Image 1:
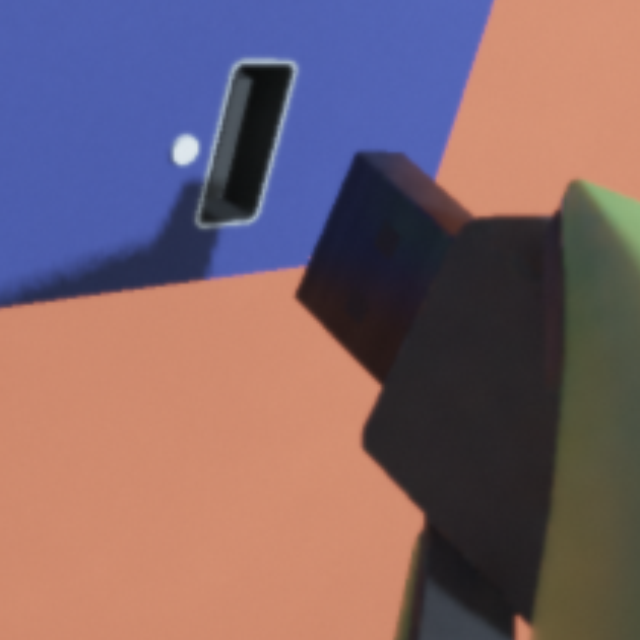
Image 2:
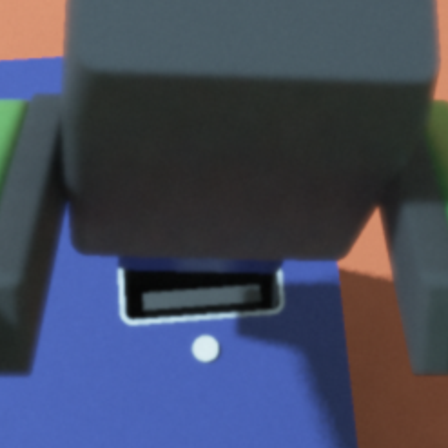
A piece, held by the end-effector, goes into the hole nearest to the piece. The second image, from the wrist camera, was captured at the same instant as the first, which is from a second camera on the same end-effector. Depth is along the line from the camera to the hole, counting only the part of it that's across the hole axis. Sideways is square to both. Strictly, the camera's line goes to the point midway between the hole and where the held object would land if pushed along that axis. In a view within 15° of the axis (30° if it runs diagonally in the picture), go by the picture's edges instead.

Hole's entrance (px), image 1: (245, 145)
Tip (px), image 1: (346, 224)
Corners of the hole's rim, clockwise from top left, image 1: (235, 63), (295, 64), (254, 219), (197, 224)
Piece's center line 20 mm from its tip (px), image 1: (536, 405)
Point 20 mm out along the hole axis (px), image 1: (424, 286)
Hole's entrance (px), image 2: (201, 284)
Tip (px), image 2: (199, 242)
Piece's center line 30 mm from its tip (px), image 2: (236, 85)
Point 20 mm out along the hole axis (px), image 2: (197, 207)
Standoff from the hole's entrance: 11.7 mm
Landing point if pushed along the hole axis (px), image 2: (201, 284)
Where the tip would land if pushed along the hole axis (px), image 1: (245, 145)
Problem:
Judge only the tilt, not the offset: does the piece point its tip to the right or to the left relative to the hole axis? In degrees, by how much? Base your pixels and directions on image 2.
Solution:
Left, 5°
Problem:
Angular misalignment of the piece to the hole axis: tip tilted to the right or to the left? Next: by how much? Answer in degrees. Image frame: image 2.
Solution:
Left, 5°
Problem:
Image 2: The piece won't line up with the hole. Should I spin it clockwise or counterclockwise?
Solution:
Spin it 4° counterclockwise.
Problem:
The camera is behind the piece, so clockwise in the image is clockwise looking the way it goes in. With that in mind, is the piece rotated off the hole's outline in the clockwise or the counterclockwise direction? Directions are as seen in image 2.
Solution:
It's rotated off in the clockwise direction.
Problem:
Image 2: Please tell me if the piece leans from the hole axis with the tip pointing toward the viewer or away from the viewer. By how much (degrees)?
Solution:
Away, 1°
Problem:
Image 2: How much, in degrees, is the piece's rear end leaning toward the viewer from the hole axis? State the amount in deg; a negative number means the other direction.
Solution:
1
